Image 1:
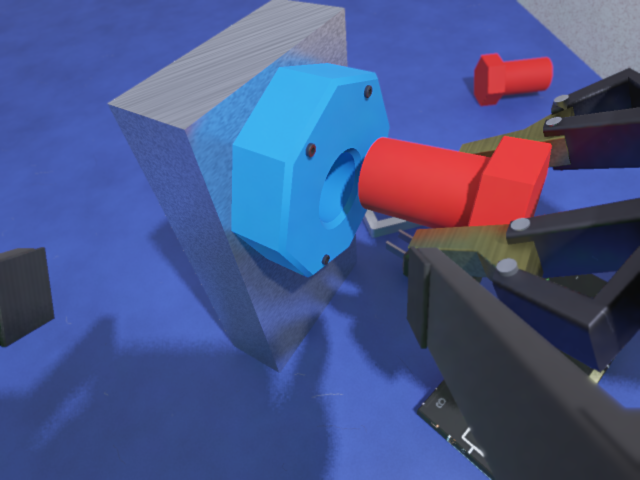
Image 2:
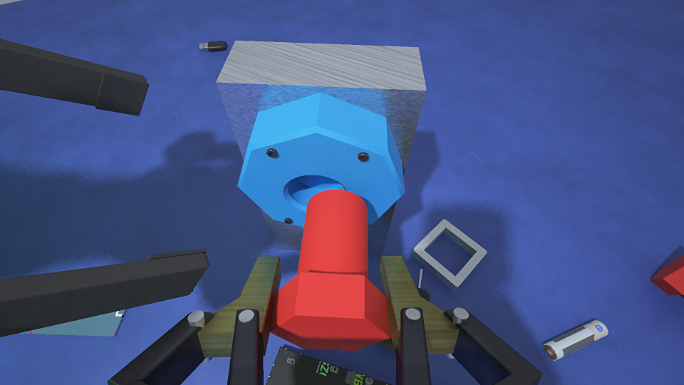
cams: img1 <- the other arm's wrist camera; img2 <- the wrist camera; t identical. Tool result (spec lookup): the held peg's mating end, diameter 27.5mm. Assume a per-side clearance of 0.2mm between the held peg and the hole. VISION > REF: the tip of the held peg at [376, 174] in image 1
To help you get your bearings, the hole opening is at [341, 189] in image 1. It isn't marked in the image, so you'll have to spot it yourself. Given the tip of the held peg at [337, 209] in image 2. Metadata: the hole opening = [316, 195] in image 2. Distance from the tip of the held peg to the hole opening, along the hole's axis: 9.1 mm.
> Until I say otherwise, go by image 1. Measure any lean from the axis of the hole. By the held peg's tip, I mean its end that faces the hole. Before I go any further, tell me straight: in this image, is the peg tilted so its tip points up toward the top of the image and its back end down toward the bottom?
No
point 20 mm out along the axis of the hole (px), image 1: [389, 206]
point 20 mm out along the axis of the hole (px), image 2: [311, 232]
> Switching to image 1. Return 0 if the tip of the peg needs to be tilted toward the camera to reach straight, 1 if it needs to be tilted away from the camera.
0
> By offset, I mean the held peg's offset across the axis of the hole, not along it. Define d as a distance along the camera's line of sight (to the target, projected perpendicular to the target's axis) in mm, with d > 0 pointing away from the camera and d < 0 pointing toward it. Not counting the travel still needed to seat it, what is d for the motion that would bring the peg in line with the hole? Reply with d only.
-5.4
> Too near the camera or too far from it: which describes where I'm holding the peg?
Too far from it.
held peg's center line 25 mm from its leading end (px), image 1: [440, 189]
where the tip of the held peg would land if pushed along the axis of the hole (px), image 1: [355, 167]
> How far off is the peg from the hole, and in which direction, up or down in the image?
9.6 mm up
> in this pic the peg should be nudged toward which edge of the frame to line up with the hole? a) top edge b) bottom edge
b
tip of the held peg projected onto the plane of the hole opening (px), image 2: [338, 193]
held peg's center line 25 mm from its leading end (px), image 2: [333, 258]
